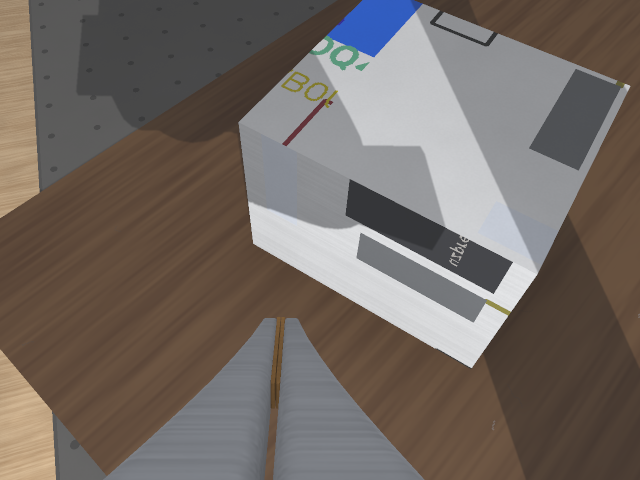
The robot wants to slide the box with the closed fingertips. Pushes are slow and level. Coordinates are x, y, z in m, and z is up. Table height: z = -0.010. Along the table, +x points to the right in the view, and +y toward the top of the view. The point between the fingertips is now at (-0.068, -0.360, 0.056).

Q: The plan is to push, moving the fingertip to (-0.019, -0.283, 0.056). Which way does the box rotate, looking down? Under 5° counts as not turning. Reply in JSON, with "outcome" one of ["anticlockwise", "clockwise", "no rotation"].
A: {"outcome": "no rotation"}
